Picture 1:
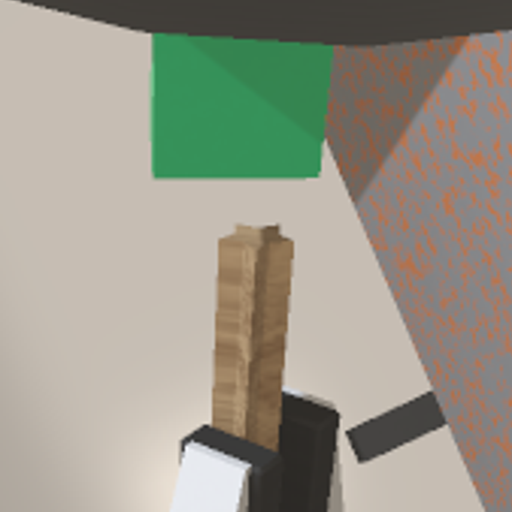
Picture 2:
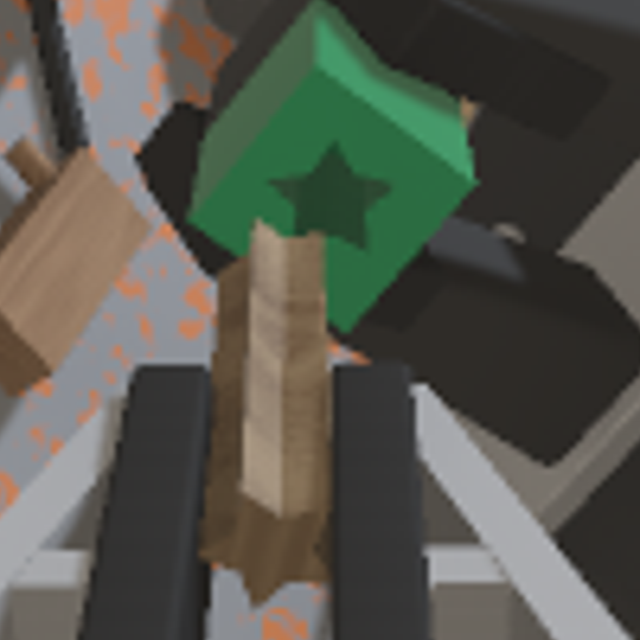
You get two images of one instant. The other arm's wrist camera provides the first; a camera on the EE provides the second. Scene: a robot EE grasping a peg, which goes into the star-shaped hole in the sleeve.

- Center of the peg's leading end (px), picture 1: (256, 235)
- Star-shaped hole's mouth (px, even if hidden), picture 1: (230, 150)
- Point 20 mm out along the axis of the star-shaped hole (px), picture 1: (219, 345)
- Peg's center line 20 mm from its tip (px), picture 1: (245, 413)
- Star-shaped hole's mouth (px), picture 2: (331, 202)
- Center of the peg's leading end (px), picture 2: (277, 267)
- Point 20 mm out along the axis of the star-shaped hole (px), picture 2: (331, 316)
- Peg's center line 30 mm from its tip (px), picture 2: (272, 493)
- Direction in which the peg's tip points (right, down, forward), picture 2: [0.01, -0.49, 0.87]
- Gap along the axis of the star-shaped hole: 9 mm
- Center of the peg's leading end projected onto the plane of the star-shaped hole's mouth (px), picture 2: (280, 218)
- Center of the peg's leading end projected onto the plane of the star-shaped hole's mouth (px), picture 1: (263, 143)
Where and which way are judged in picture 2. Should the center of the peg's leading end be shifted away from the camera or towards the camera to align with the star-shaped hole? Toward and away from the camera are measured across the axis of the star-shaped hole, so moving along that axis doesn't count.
Towards
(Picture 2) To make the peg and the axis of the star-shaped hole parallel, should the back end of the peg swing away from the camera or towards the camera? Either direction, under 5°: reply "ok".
ok
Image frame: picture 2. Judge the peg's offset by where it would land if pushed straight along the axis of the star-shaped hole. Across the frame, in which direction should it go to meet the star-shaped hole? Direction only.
right
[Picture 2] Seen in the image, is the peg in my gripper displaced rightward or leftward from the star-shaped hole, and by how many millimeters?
Leftward, 4 mm
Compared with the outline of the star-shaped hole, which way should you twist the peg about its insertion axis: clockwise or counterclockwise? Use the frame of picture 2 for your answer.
Twist it clockwise.
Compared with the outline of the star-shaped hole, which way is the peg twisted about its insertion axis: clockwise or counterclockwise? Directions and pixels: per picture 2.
It's twisted counterclockwise.
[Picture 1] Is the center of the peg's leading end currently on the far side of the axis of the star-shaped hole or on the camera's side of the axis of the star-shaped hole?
Far side
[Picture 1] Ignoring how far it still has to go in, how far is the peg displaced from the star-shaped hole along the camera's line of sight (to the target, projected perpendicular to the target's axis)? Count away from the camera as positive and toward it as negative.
+2 mm
